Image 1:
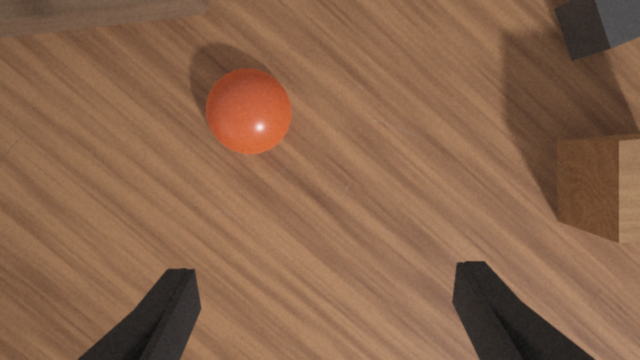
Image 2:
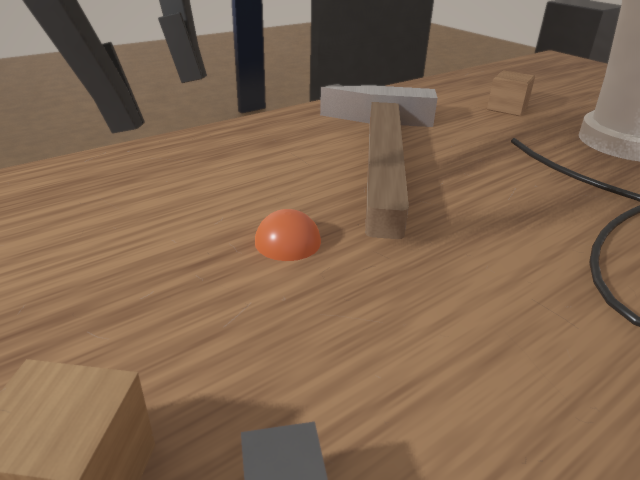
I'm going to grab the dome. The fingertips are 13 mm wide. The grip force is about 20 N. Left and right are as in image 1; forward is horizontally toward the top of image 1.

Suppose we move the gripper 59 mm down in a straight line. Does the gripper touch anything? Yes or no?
No
